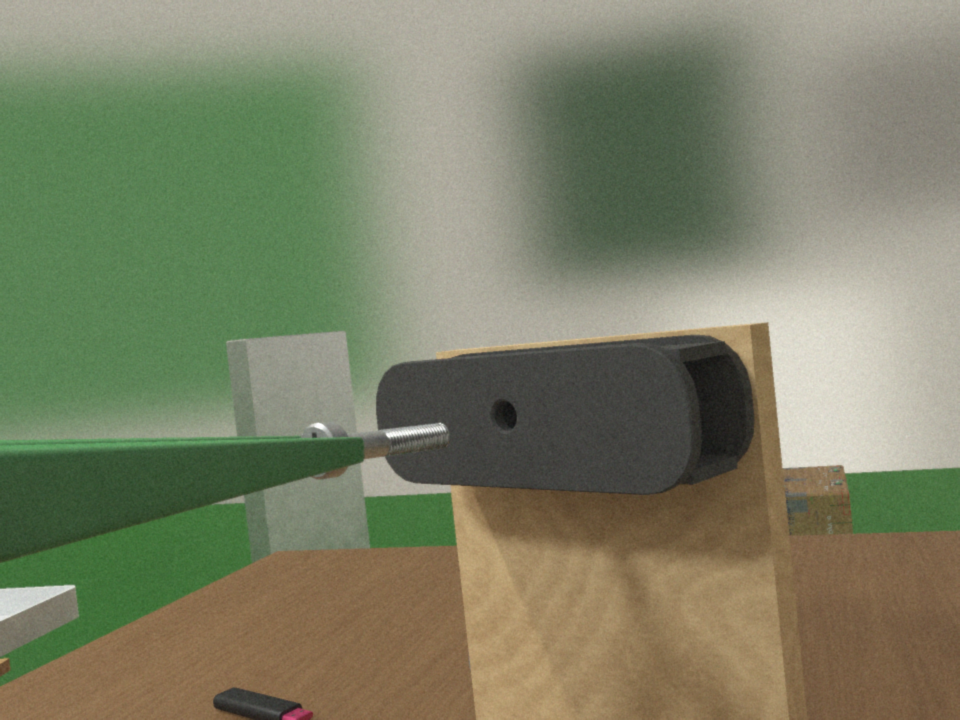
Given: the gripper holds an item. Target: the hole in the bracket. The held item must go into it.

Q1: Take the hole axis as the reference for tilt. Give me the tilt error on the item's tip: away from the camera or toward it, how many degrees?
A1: Away from the camera, 5°
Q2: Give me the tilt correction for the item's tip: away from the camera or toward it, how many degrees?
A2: Toward the camera, 5°
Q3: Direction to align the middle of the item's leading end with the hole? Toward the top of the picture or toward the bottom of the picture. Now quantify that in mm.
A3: up, 1.4 mm
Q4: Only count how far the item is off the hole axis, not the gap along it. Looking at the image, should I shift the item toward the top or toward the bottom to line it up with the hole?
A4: Shift it toward the top of the image.
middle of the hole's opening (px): (503,416)
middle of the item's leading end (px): (441,435)
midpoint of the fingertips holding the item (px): (333,447)
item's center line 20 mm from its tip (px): (379,443)
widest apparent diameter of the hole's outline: 30 px
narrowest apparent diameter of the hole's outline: 22 px
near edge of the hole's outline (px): (514,414)
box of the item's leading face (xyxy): [431, 423, 450, 448]
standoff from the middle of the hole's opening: 22.1 mm
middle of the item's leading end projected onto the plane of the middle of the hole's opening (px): (504,422)
